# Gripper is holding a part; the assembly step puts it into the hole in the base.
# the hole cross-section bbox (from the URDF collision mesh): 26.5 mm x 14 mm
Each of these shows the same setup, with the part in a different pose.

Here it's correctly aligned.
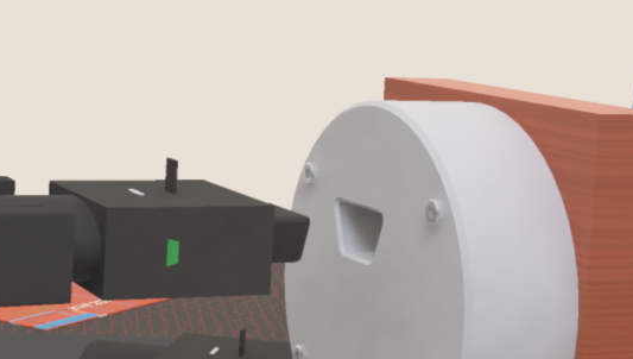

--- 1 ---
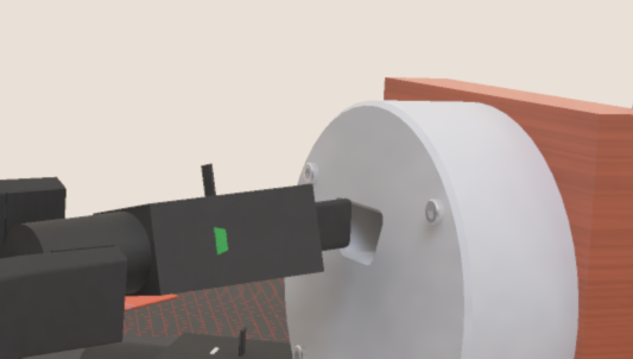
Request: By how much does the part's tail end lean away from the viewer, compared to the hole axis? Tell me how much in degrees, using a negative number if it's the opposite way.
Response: 1
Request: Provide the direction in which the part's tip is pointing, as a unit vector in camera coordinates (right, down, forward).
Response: [0.92, -0.08, 0.39]
